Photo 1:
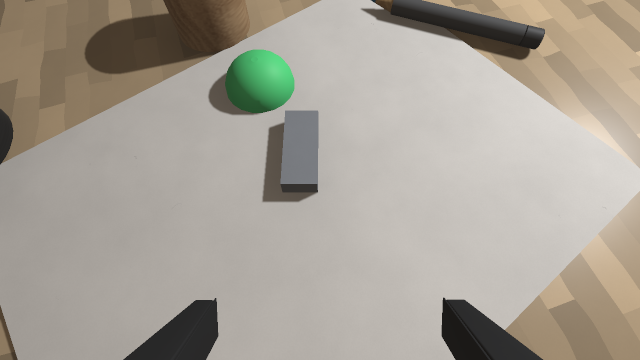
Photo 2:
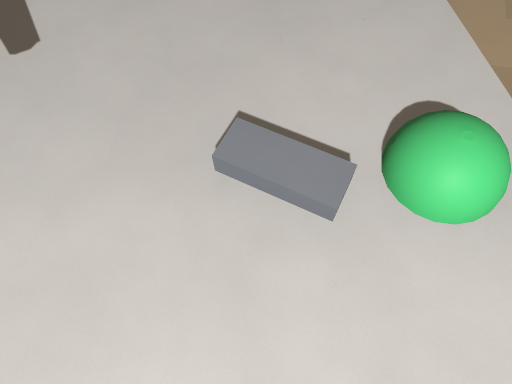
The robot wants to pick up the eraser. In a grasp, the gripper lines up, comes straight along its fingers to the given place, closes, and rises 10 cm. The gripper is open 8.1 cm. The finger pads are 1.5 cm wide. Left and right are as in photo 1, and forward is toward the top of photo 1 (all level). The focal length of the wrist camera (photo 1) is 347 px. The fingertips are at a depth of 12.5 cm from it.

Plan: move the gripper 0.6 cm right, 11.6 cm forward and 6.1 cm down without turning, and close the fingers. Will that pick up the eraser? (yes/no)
yes
